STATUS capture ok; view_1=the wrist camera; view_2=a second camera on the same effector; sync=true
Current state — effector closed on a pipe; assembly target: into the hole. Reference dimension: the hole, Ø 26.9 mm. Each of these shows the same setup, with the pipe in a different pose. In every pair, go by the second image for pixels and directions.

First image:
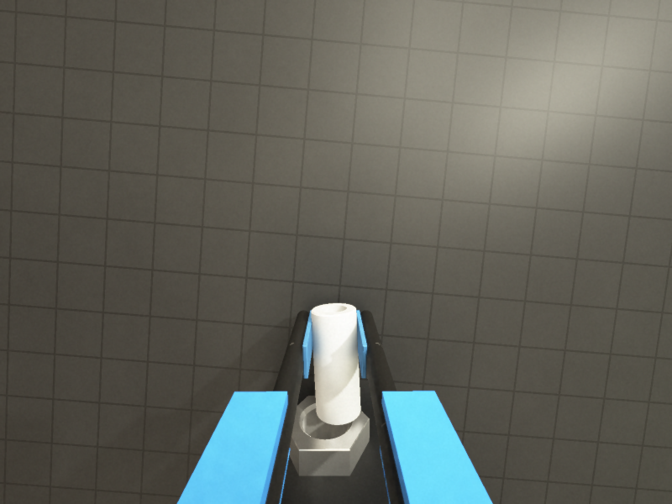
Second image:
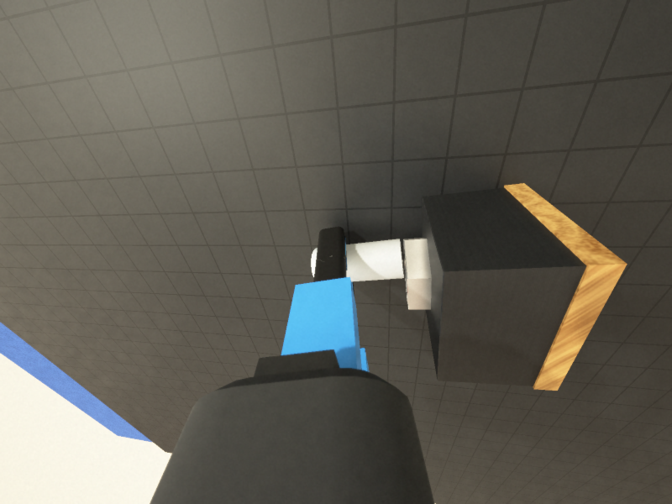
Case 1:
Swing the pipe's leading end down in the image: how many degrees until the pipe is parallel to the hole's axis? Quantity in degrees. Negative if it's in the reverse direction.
+2
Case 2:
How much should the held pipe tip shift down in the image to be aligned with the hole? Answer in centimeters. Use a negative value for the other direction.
+0.93
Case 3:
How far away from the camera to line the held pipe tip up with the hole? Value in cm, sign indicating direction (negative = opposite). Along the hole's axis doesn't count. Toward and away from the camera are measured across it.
-0.02
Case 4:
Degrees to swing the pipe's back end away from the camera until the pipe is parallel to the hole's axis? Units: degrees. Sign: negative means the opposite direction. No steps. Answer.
-2
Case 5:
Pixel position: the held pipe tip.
[402, 258]

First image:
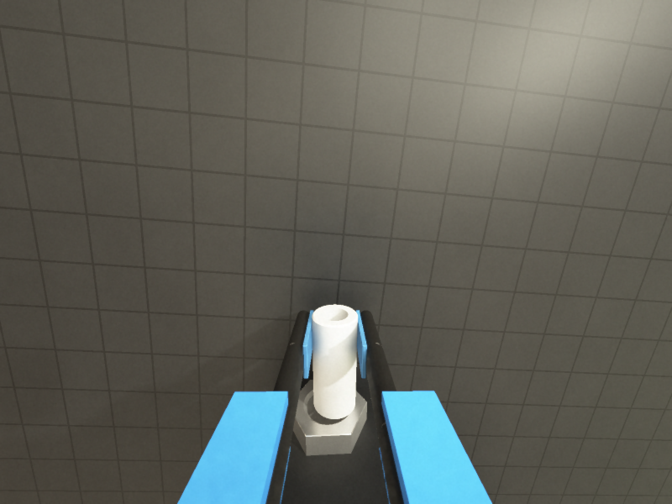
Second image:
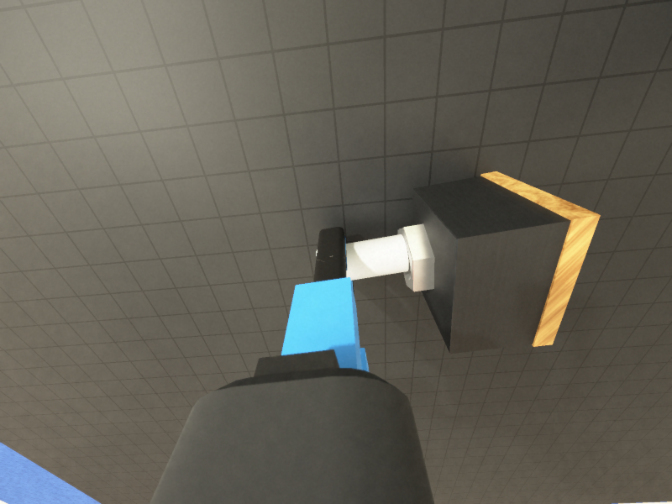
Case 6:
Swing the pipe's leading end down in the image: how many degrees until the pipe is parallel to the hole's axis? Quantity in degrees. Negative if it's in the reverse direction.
0
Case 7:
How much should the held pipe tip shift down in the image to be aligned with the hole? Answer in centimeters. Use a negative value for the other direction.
+0.43
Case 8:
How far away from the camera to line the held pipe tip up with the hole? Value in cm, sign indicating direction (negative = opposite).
+0.13
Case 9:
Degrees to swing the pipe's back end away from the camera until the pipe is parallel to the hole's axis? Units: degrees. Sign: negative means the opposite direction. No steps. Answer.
+1
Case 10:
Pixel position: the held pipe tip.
[403, 252]

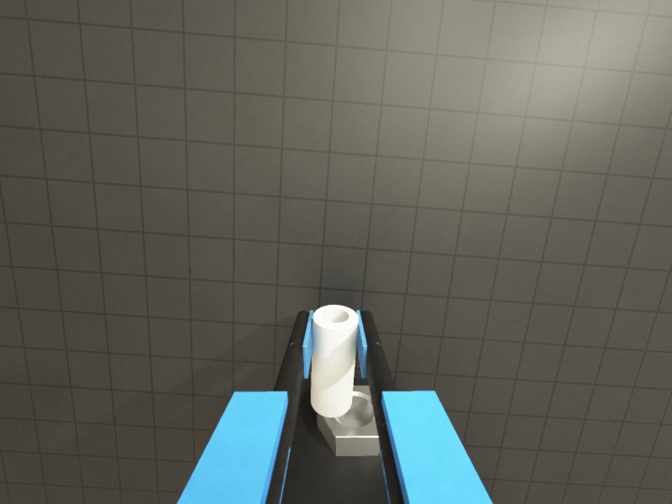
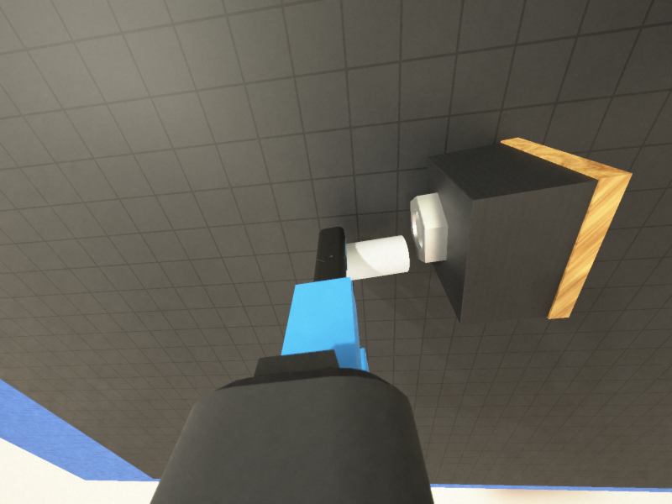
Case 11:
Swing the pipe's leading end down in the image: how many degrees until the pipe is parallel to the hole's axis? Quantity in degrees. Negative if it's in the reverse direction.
+1
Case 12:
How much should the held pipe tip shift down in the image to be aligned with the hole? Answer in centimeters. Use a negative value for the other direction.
-1.52
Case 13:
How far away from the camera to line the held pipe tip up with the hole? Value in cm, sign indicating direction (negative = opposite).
-0.46
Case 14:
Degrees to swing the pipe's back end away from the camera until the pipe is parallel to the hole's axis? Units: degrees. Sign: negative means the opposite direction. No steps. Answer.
+7
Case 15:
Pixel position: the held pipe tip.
[403, 253]

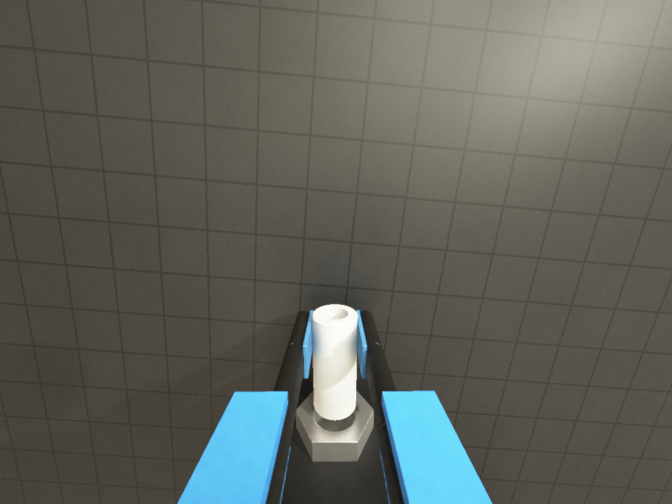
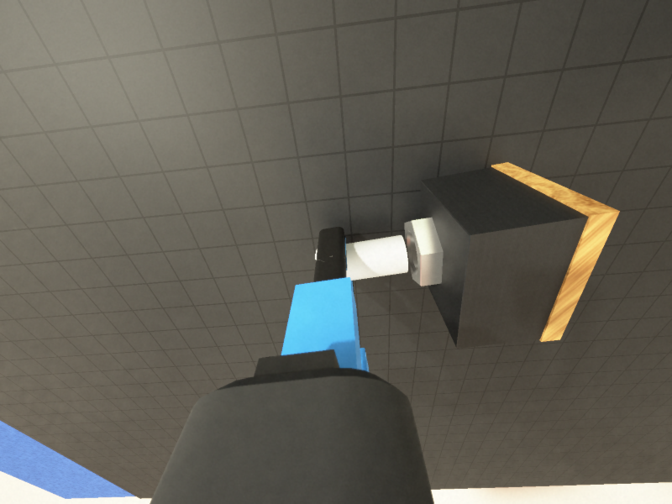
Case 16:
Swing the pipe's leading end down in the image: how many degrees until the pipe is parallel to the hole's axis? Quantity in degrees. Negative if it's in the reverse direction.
0
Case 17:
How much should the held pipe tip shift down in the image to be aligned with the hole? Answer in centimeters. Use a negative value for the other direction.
0.00
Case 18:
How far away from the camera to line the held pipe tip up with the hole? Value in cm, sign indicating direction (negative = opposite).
0.00
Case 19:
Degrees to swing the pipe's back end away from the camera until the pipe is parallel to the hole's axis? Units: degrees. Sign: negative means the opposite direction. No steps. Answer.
0
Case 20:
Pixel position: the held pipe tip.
[403, 253]

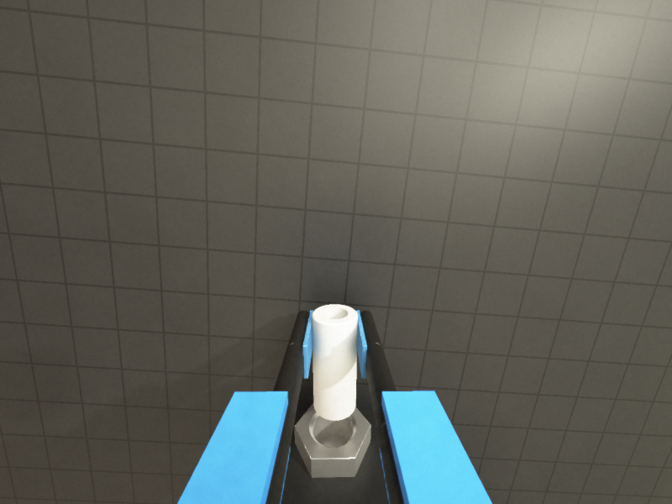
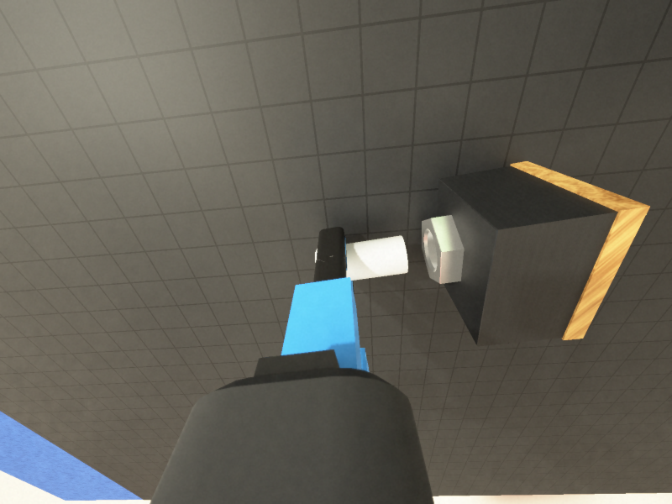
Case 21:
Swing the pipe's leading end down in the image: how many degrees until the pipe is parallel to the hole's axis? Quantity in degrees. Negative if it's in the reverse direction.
0
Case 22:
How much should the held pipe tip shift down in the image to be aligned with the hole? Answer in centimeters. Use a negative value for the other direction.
0.00
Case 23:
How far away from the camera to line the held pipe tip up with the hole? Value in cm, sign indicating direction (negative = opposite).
+0.21
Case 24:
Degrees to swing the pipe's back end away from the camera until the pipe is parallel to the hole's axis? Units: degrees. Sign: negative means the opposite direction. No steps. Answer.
0
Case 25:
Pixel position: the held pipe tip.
[403, 254]
